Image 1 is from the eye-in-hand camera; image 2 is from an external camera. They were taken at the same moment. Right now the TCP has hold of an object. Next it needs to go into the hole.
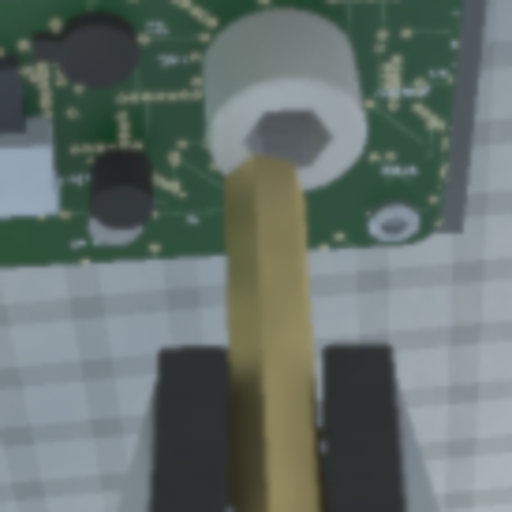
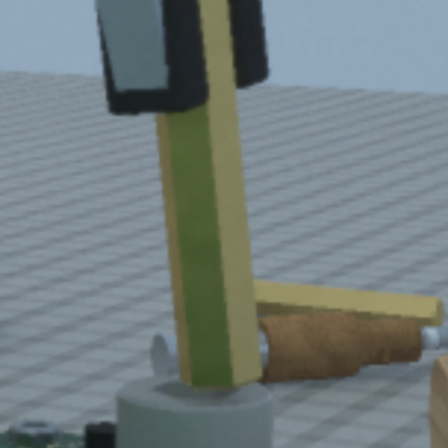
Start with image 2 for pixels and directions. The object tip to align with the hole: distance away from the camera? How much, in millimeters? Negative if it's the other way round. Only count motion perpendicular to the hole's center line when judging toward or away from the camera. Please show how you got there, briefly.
Image 2: tip at (221, 382), hole at (195, 389)
Image 1: tip at (263, 182), hole at (288, 139)
Let g be the gap along the axis, d the offset away from image 2's camera, and s the offset to the right in image 2
s ≈ 2.4 mm
In image 2 it looks 0.7 mm out along the axis: 0.98 g + 0.21 d = 0.7
In image 1 it looks -2.8 mm across the axis (right is positive): 0.94 d + 0.33 s = -2.8
Solving: g = 1.5 mm, d = -3.8 mm
Final answer: +3.8
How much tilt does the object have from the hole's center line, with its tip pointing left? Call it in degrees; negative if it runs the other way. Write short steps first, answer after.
Tip at (221, 382)
20 mm back along its center line: (200, 163)
If it were straight, that would be at (224, 162)
The difference has a component of 23.5 px left
At about 11.15 px/mm, that's 23.5 / 11.15 = 2.1 mm
Its tail end leans asin(2.1 / 20) = 6° that way, so its tip points right
Final answer: -6
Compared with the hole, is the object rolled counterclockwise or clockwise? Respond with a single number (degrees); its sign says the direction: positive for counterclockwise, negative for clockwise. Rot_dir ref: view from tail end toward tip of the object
-17
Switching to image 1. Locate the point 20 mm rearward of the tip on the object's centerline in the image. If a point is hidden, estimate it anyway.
(270, 330)
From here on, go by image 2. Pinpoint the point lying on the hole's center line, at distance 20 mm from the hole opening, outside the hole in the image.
(197, 173)
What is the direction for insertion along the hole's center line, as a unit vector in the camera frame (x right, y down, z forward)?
[0.00, 1.00, 0.08]
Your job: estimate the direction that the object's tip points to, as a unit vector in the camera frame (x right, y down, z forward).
[0.10, 0.99, 0.07]
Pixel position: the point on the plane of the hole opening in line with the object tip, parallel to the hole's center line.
(221, 399)
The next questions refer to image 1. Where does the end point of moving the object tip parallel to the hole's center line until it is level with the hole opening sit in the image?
(262, 170)
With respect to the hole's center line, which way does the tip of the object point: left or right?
Right
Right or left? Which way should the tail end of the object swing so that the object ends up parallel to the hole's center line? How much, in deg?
2 degrees right
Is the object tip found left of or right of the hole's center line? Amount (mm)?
2.7 mm left
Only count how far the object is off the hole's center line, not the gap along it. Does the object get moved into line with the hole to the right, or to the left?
right
